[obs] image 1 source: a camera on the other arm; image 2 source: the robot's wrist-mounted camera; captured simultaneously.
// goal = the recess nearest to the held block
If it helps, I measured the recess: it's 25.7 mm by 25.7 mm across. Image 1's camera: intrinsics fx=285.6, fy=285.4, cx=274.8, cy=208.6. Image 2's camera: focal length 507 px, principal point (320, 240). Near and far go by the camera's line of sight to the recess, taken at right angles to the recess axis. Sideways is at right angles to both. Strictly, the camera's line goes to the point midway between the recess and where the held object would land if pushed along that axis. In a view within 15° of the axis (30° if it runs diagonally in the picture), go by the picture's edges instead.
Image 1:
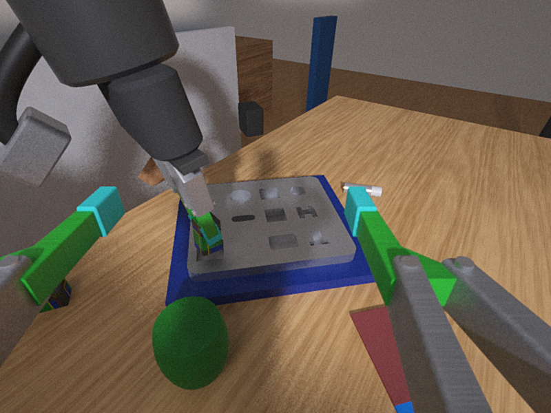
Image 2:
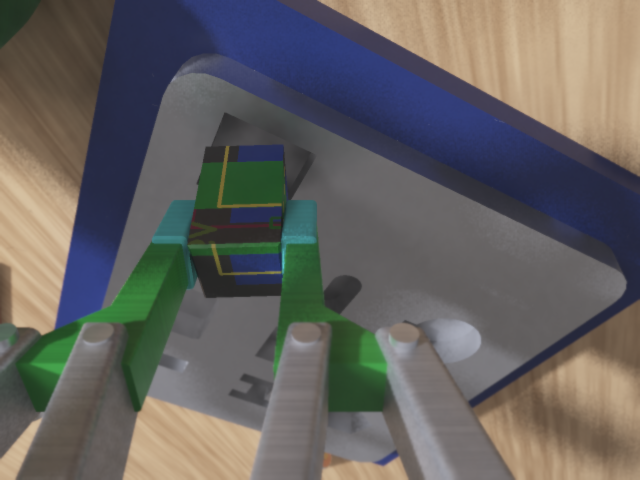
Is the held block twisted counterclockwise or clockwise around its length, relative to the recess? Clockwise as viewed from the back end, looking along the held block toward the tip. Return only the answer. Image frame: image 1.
Counterclockwise
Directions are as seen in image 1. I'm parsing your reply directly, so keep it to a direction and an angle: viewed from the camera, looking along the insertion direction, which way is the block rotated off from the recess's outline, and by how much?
counterclockwise 26°
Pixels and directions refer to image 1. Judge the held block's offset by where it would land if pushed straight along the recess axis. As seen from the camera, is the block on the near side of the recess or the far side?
near
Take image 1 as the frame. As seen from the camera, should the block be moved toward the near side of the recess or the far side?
far
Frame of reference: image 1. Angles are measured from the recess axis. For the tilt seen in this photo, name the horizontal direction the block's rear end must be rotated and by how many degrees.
Left, 4°
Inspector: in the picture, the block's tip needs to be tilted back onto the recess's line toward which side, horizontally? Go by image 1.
Right
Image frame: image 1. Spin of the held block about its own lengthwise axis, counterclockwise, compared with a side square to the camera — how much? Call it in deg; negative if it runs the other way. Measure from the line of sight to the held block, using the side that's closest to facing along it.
22
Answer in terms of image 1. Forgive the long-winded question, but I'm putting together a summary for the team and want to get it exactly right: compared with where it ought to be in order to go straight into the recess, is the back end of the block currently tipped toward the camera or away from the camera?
Away
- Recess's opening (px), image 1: (210, 249)
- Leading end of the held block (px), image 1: (208, 248)
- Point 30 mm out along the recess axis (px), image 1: (206, 226)
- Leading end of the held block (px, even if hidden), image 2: (249, 173)
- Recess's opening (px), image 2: (254, 170)
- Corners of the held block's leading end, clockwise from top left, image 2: (208, 146), (281, 144), (286, 196), (220, 198)
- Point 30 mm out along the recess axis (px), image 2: (229, 246)
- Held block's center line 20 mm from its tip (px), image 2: (244, 229)
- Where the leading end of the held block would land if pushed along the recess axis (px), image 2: (252, 165)
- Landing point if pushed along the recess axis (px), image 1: (209, 250)
